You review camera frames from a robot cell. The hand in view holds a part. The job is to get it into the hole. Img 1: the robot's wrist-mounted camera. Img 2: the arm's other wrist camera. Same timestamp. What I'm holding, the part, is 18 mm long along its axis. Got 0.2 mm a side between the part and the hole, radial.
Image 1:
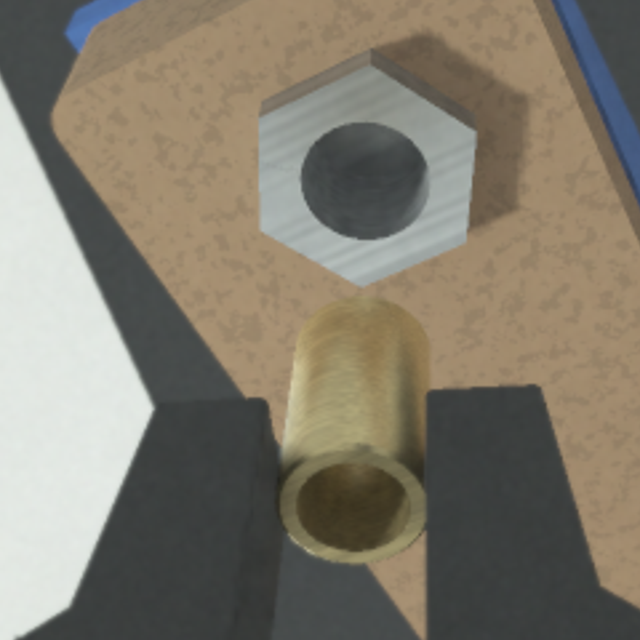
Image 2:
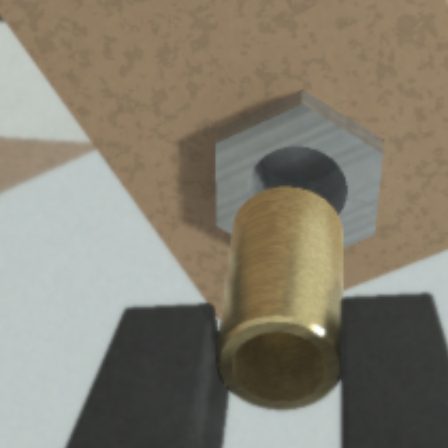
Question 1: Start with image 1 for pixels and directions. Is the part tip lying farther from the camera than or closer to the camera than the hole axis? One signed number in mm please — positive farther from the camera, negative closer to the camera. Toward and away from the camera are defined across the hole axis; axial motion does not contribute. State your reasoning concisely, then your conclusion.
Image 1: tip at (363, 354), hole at (365, 182)
Image 2: tip at (287, 234), hole at (297, 191)
Let g be the gap along the axis, d the offset away from image 1's camera, and s the offset to the right in image 1
s ≈ 0.7 mm
In image 1 it looks 12.3 mm out along the axis: 0.47 g + 0.88 d - 0.01 s = 12.3
In image 2 it looks 3.9 mm out along the axis: 0.52 g - 0.86 d - 0.01 s = 3.9
Solving: g = 16.3 mm, d = 5.3 mm
So: 5.3
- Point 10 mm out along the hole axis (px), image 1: (360, 247)
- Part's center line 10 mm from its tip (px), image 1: (358, 435)
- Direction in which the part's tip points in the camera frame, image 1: [0.00, -0.64, 0.77]
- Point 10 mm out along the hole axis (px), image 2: (294, 244)
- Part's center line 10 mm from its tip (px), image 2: (283, 304)
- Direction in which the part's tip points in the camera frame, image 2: [0.00, -0.69, 0.72]
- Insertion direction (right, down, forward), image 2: [0.00, -0.67, 0.75]
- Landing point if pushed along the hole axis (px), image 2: (293, 145)
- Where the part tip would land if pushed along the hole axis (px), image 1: (370, 241)
